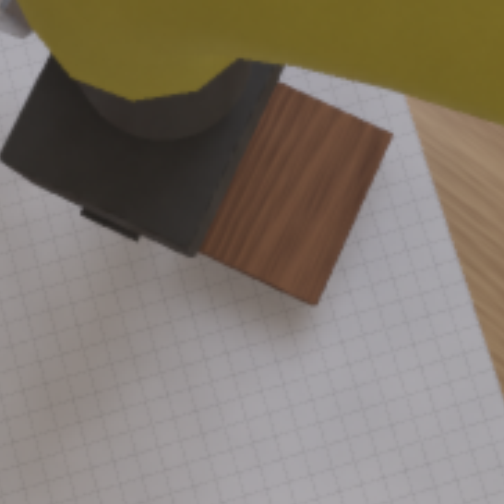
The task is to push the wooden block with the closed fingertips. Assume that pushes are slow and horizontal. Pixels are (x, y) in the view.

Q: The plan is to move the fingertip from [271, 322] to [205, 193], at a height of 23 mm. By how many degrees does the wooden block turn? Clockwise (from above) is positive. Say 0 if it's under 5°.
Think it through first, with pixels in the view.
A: In the view, it goes mostly up.
The center of mass is at [290, 193].
The push's line passes left of the center of mass.
Pushing up, left of the center of mass, turns it clockwise.
Answer: 29
